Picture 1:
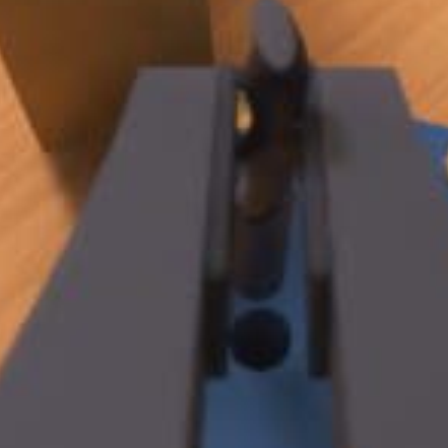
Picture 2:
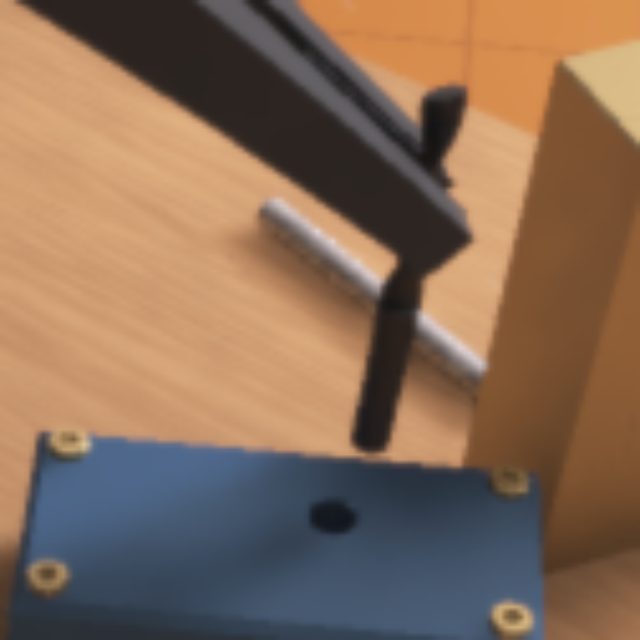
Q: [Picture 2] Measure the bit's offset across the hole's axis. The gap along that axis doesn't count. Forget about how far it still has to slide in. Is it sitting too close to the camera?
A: No

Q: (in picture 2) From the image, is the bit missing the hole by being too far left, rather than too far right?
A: No

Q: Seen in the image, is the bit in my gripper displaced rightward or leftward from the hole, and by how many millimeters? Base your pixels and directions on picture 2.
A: Rightward, 3.5 mm
